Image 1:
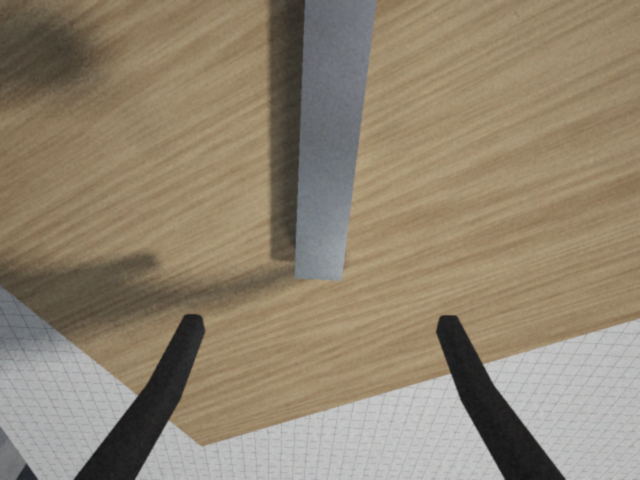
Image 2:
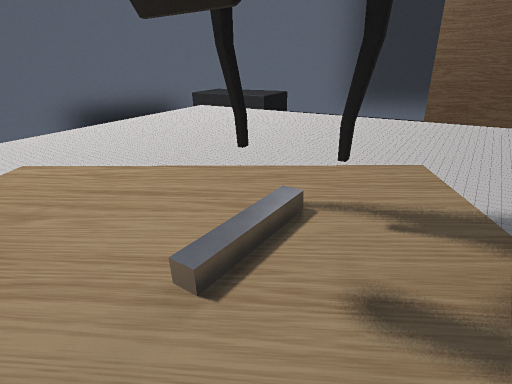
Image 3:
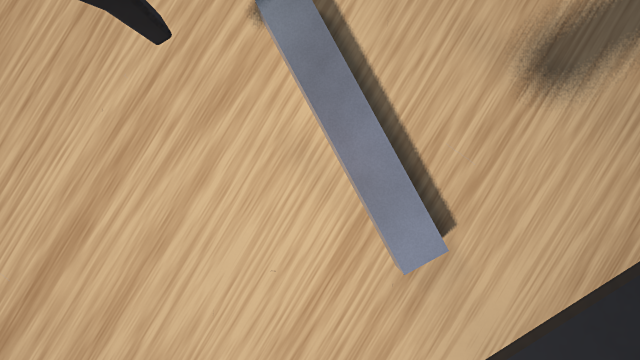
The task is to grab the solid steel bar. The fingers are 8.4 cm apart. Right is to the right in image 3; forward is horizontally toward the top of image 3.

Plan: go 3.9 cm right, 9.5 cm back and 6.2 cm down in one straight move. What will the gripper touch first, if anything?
The table
